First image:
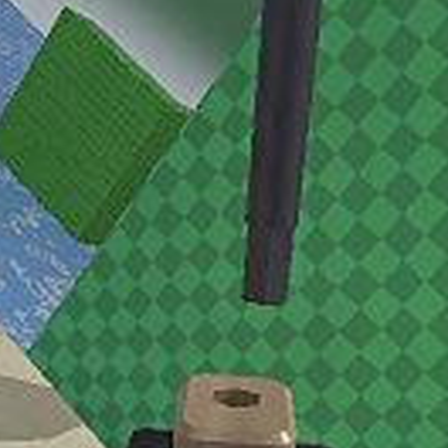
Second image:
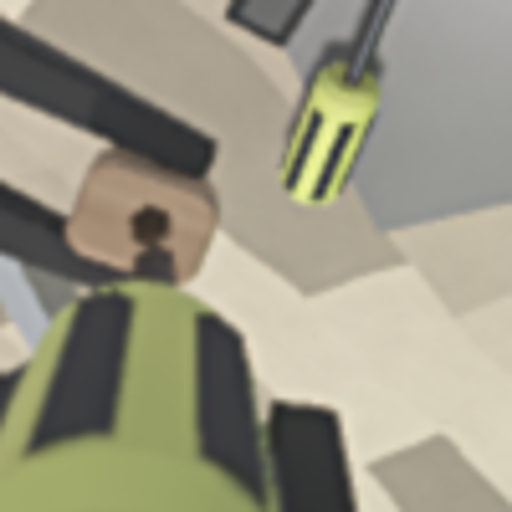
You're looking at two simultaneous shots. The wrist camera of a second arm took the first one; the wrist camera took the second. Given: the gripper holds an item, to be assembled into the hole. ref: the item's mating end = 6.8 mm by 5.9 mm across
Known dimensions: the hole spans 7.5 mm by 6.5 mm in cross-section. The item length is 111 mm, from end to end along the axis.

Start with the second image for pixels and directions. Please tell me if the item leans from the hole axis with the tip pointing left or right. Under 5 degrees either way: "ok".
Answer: ok
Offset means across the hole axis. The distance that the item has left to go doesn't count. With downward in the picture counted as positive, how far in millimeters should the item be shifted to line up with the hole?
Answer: -3.1 mm
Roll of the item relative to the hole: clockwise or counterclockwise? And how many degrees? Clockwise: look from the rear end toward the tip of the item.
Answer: Can't tell exactly from this view: probably between 23.0 degrees clockwise and 5.0 degrees counterclockwise. I'd look again from closer, or from another side.
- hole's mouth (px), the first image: (236, 397)
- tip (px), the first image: (263, 300)
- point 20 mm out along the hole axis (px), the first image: (249, 251)
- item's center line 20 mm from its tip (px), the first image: (279, 139)
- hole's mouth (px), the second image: (150, 226)
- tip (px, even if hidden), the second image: (155, 264)
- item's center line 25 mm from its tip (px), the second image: (150, 305)
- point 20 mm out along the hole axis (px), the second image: (146, 252)
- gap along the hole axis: 13.3 mm
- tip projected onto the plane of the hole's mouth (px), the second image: (157, 246)
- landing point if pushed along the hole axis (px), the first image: (254, 393)
